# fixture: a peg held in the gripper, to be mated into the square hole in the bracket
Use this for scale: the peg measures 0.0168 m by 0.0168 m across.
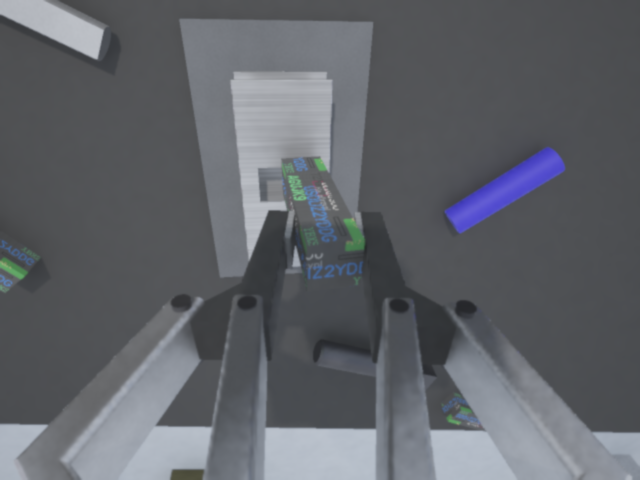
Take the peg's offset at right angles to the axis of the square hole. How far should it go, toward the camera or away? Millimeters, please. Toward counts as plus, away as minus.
-6.4 mm

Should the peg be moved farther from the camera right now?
Yes

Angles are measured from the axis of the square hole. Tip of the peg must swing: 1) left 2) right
2

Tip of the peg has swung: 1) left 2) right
1

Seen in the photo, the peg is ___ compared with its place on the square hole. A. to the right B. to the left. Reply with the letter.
A

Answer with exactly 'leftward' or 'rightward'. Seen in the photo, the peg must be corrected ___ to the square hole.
leftward
